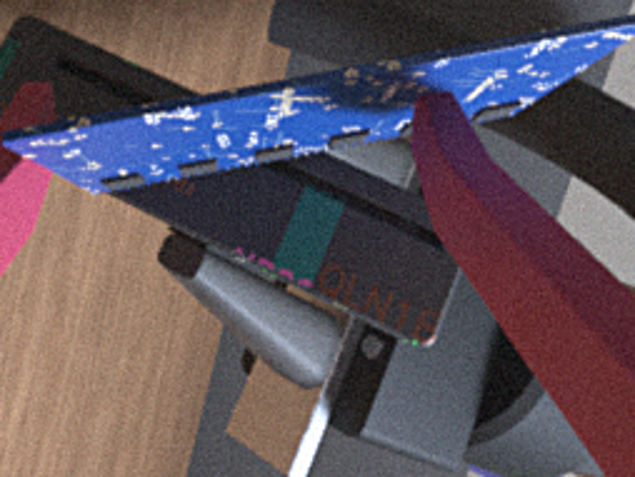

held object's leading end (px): (303, 151)
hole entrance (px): (242, 147)
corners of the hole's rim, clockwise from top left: (66, 58), (437, 232), (432, 243), (61, 67)
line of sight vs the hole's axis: 9°
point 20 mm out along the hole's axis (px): (240, 130)

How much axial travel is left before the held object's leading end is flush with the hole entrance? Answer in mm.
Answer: Hard to tell when looking along the axis: about 0 to 9 mm. A side view would help.
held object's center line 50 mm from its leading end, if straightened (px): (321, 101)
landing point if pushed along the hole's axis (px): (303, 151)

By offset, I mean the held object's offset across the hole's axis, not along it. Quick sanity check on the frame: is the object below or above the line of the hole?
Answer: Below

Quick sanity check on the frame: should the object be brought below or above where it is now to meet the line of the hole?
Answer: Above

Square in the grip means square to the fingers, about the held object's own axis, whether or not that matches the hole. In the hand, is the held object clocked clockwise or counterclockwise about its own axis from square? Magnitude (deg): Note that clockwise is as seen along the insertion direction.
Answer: counterclockwise, 10°

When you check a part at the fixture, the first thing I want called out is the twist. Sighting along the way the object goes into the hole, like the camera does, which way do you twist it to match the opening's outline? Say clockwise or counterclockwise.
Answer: clockwise

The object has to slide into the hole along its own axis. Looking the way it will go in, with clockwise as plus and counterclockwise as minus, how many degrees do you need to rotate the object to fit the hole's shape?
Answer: +36°
